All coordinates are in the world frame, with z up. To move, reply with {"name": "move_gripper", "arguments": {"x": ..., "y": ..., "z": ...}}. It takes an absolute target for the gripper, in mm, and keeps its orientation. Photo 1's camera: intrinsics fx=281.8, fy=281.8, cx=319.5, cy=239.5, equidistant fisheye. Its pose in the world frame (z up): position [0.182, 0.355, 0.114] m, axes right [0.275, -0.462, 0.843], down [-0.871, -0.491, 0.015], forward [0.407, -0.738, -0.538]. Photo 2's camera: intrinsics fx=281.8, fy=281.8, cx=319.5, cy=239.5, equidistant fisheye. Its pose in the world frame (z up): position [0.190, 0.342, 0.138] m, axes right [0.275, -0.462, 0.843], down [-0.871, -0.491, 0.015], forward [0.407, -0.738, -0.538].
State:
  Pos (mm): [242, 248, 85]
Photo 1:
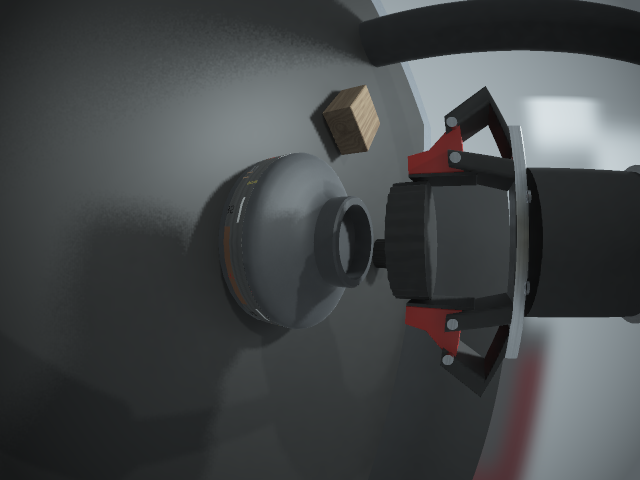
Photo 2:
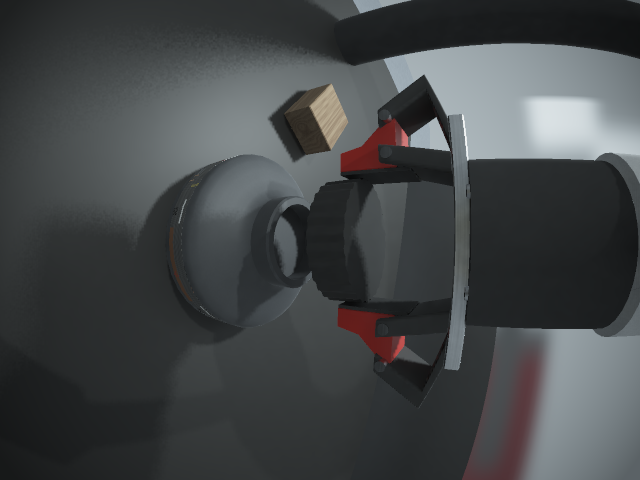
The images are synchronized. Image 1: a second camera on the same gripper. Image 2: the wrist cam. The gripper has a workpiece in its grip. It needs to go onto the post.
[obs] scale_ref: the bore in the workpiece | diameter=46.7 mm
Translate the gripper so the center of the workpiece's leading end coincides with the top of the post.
{"name": "move_gripper", "arguments": {"x": 242, "y": 245, "z": 63}}
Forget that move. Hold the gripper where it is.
{"name": "move_gripper", "arguments": {"x": 242, "y": 248, "z": 85}}
